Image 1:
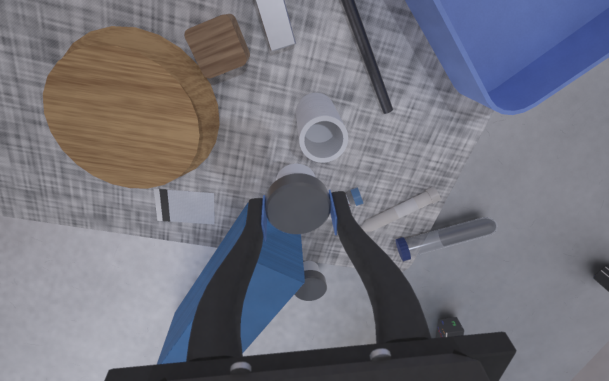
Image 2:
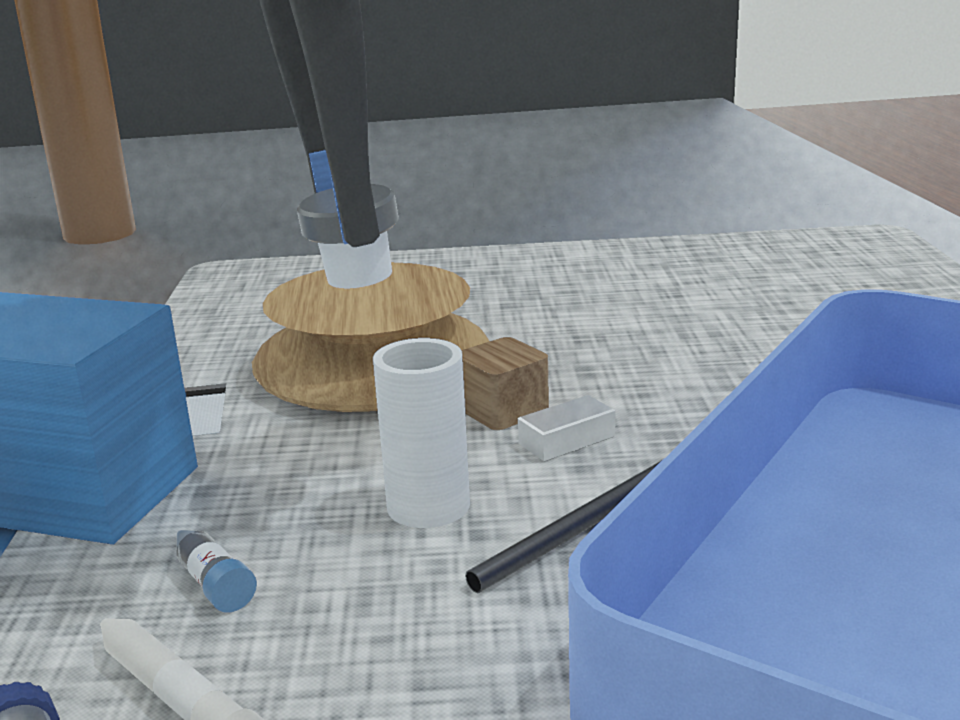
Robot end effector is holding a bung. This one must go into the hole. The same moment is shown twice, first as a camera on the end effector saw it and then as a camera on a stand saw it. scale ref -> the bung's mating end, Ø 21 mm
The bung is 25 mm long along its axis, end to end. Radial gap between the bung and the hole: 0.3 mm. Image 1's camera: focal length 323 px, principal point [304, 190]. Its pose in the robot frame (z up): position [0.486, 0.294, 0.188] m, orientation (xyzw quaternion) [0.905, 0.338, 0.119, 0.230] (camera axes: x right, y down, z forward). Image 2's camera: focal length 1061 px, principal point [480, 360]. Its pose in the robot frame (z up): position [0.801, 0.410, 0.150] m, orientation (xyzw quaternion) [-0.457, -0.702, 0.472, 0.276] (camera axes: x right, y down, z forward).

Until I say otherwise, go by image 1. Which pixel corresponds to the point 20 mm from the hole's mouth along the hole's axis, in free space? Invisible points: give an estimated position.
[328, 154]

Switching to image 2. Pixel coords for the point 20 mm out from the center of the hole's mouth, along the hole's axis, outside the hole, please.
[413, 294]

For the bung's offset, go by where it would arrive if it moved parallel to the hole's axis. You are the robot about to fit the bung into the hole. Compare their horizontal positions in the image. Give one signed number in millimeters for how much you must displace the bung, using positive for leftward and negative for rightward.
-15.5 mm

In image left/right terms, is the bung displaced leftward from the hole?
Yes

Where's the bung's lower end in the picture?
[359, 275]

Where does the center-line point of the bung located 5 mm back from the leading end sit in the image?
[357, 260]

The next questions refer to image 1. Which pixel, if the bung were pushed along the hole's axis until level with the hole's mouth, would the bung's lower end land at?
[294, 162]

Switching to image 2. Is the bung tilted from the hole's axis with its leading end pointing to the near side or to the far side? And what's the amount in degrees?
Far side, 1°

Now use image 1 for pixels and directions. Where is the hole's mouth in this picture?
[323, 140]

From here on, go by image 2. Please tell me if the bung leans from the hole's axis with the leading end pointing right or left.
Right

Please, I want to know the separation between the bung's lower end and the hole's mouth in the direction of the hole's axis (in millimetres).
22.3 mm

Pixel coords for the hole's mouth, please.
[417, 355]

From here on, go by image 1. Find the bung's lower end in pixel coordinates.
[295, 180]

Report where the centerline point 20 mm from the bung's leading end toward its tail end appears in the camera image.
[297, 204]

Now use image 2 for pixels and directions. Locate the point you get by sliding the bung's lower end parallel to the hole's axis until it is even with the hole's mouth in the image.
[366, 342]

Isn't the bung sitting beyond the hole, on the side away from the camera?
Yes

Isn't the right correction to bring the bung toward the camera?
Yes

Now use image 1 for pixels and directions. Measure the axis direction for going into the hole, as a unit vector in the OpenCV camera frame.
[-0.06, -0.50, 0.87]

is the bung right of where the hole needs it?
no

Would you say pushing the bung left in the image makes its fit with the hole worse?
Yes
